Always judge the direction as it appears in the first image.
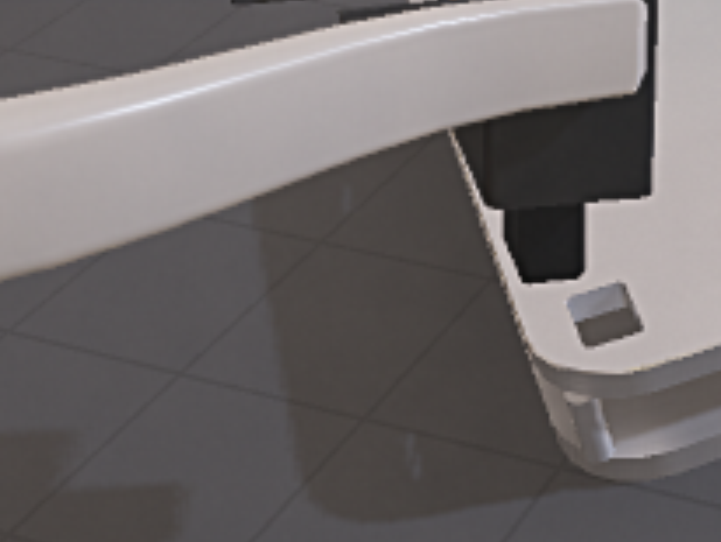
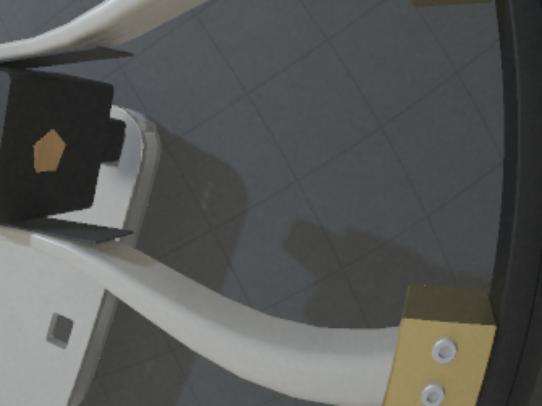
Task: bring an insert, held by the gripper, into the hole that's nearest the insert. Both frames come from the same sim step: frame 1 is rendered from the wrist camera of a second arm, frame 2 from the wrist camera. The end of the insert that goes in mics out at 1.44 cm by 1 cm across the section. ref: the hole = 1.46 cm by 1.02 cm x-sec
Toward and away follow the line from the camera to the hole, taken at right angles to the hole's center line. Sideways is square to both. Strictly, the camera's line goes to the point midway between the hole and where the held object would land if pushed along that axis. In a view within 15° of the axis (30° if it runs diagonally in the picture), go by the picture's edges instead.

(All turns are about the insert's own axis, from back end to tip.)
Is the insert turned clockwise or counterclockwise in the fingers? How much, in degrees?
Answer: Clockwise, 13.3°
